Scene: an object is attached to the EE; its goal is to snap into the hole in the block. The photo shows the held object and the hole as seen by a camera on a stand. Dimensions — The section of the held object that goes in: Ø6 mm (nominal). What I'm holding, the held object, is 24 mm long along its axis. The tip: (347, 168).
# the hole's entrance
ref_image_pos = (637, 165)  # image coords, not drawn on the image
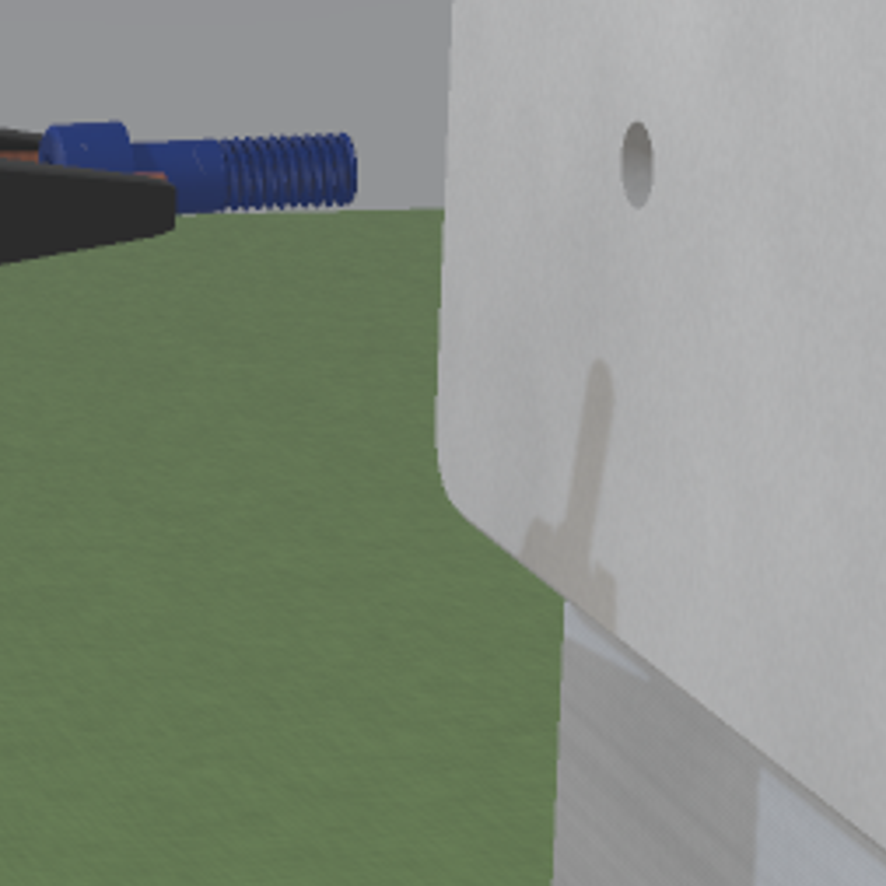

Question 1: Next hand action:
Tilt the object's tail end 3 degrees up in the image, pivoting on its tip. Then guide it straight in.
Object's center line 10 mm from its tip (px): (224, 175)
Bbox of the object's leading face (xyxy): [337, 132, 358, 205]
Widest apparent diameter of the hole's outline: 88 px
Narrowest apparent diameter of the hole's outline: 33 px
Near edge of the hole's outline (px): (653, 165)
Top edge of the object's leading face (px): (345, 132)
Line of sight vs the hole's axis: 69 degrees
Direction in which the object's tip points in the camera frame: [0.99, -0.04, 0.14]
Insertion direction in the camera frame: [0.99, 0.01, 0.14]
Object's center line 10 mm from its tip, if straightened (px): (225, 169)
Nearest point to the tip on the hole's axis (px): (346, 165)
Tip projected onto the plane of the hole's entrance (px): (639, 168)
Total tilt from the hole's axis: 3 degrees
